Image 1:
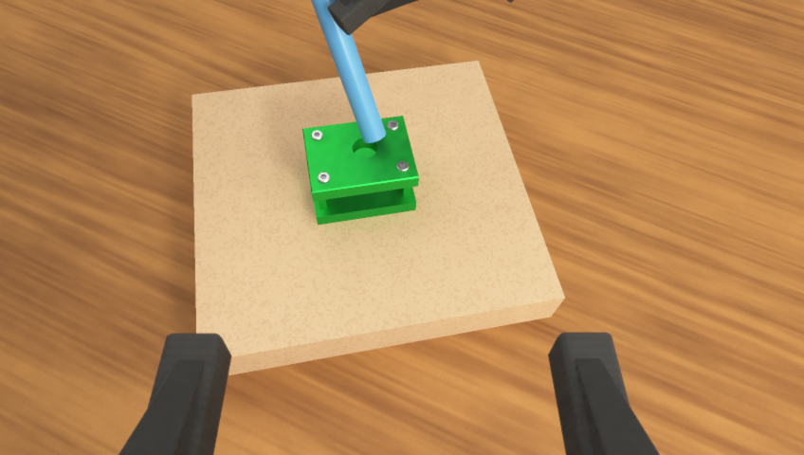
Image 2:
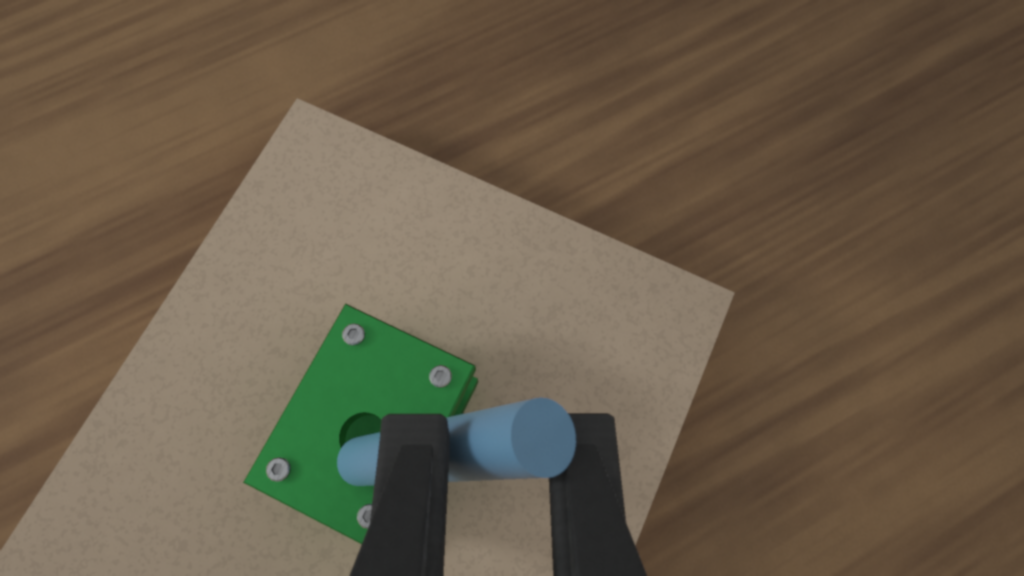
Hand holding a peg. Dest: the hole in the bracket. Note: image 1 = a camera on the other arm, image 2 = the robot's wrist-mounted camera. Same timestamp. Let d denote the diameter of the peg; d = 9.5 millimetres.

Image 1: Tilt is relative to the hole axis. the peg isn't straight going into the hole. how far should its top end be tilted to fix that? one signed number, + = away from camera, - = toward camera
-25.8°

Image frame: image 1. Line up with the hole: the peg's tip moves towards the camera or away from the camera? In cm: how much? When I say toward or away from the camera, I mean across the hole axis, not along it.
Towards, 0.31 cm

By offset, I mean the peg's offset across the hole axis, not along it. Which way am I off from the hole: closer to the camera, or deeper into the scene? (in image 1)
Deeper into the scene.

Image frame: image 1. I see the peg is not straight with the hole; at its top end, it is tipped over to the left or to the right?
It is tipped to the left.

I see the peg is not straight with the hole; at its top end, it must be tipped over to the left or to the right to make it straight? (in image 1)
It must be tipped to the right.
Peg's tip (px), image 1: (374, 136)
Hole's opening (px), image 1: (364, 147)
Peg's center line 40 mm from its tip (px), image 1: (339, 40)
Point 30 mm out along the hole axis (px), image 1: (362, 95)
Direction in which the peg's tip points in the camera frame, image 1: [0.28, 0.78, 0.56]
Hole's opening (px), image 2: (363, 436)
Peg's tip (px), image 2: (360, 461)
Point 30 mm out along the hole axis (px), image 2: (327, 423)
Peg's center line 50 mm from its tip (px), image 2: (482, 445)
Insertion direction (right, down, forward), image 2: [-0.02, 0.29, 0.96]
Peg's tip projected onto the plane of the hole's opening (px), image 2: (363, 461)
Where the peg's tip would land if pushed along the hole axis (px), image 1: (374, 141)
